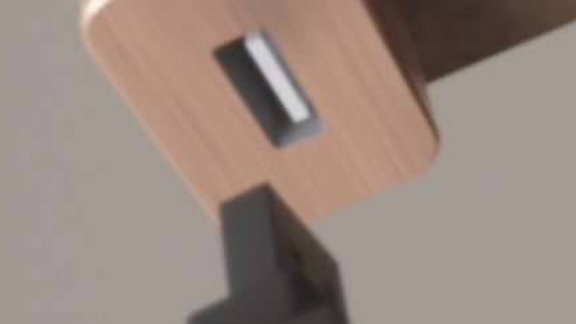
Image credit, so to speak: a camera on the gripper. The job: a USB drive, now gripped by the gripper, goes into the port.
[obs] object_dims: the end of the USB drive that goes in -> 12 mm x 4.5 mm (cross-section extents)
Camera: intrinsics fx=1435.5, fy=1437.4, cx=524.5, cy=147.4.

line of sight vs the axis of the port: 37°
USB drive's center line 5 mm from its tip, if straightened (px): [285, 276]
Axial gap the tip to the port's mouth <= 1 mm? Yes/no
no
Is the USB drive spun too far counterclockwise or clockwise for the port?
Counterclockwise
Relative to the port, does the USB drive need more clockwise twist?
Yes.
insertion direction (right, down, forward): [-0.21, -0.63, 0.75]
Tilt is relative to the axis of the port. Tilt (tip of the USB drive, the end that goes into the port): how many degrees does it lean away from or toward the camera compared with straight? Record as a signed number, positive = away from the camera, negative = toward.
-4°
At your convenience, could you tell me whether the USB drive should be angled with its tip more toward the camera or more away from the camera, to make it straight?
Away
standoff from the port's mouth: 15.5 mm
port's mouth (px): [269, 90]
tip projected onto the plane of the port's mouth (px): [265, 115]
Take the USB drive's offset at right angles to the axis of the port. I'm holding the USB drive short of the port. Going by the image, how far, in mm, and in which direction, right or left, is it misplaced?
0.7 mm, left
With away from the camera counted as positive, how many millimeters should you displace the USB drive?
-2.7 mm
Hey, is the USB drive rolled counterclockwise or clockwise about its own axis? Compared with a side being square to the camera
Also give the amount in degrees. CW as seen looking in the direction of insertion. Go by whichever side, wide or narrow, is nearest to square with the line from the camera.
24° counterclockwise
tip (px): [279, 233]
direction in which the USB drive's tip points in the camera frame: [-0.23, -0.68, 0.70]
